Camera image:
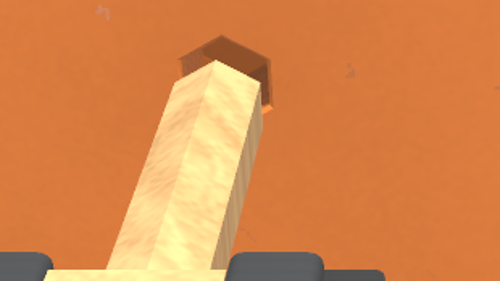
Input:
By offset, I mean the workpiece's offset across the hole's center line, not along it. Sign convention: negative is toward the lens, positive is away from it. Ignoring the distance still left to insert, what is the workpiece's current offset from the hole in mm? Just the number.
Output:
-0.6
